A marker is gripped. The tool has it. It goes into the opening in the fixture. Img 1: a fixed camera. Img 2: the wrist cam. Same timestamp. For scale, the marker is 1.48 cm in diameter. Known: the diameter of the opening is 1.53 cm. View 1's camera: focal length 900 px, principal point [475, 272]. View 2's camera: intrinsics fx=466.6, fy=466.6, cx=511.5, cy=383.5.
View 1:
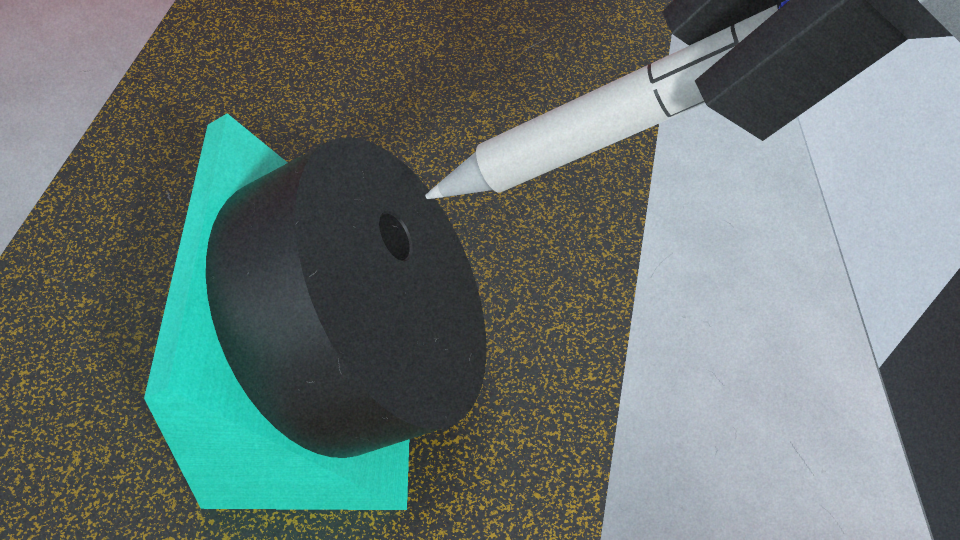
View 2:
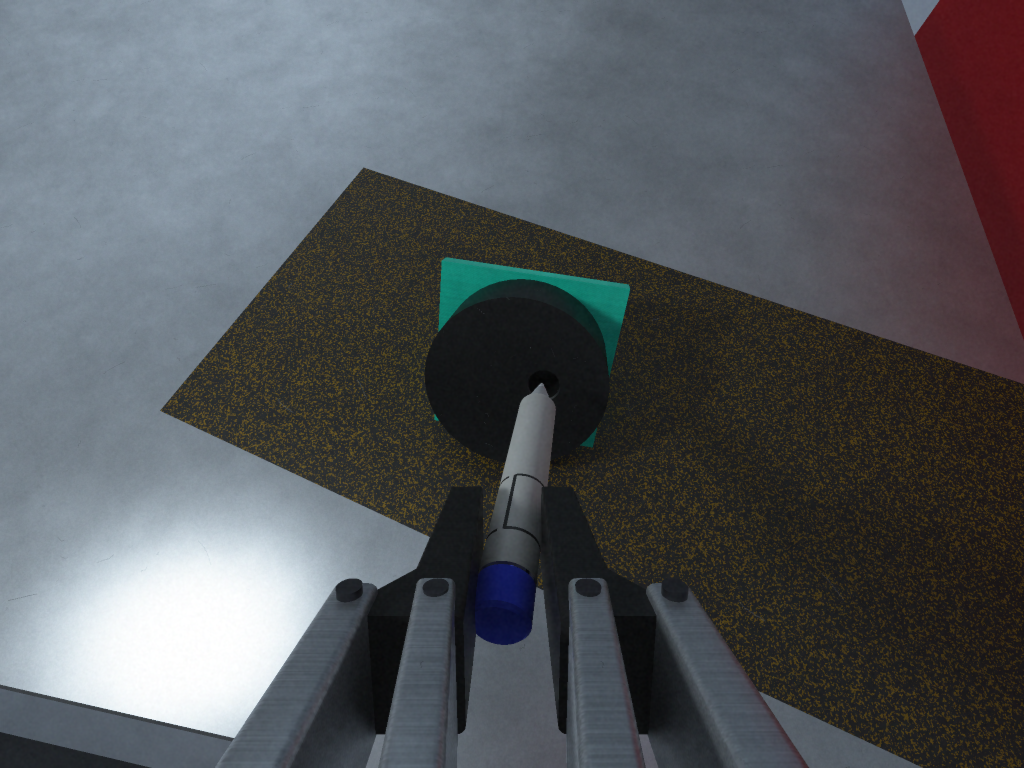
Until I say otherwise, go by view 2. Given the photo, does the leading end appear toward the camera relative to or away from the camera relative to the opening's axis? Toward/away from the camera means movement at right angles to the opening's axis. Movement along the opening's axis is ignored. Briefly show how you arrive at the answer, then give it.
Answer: View 2: leading end at [541, 384], opening at [543, 385]
View 1: leading end at [426, 196], opening at [396, 236]
Let g be the gap along the axis, d the offset away from view 2's camera, and s the offset to the right in view 2
s ≈ -0.9 mm
In view 2 it looks -0.3 mm out along the axis: 0.45 g + 0.89 d = -0.3
In view 1 it looks 12.8 mm out along the axis: 0.87 g + 0.34 d + 0.36 s = 12.8
Solving: g = 19.0 mm, d = -9.9 mm
Final answer: Toward
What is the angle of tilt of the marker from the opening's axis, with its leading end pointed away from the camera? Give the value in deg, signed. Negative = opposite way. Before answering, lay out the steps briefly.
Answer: If it were straight, the marker would be seen about 27° from end-on
It's seen about 28° from end-on
Its back end leans 28 - 27 = 1° away from the camera, so its leading end points toward the camera
Final answer: -1
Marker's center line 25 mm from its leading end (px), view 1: [500, 163]
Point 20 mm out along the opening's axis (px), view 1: [449, 212]
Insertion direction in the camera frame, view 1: [-0.83, 0.34, 0.44]
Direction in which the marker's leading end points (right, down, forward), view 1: [-0.84, 0.33, 0.43]
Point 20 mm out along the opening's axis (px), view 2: [540, 405]
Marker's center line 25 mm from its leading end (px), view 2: [536, 413]
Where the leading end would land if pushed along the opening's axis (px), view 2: [545, 366]
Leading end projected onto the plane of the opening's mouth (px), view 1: [375, 220]
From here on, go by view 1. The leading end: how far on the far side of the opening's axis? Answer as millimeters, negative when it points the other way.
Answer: -7.6
